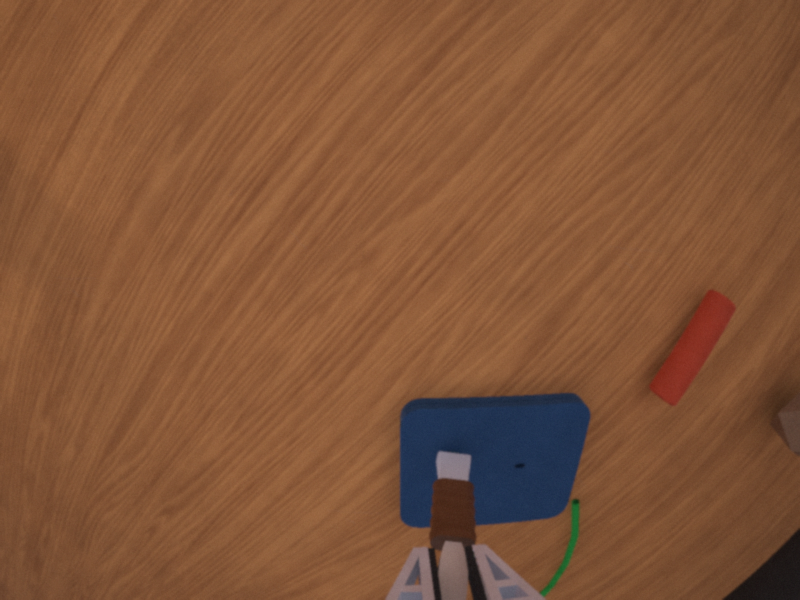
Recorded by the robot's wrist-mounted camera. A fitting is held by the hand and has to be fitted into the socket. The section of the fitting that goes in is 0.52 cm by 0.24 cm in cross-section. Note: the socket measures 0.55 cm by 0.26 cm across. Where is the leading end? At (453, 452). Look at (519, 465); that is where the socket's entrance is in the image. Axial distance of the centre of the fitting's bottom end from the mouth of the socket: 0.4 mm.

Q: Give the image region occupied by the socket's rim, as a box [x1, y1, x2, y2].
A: [513, 463, 525, 468]

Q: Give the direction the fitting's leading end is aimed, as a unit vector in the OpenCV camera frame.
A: [0.11, -0.27, 0.96]

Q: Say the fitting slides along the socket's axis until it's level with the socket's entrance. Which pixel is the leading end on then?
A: (453, 451)

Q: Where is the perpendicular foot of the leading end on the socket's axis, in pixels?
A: (520, 466)

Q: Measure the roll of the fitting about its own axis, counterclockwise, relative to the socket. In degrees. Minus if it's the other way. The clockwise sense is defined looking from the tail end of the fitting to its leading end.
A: -6

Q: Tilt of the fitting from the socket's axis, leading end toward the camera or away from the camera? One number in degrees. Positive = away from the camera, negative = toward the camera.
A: 2

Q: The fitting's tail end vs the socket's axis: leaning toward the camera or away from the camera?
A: toward

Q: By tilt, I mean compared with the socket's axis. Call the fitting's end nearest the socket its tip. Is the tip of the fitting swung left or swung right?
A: It's swung right.

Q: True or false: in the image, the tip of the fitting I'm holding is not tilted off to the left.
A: True

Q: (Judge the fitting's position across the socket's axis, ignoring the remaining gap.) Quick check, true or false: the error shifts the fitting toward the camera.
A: True

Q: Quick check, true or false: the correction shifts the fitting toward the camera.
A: False
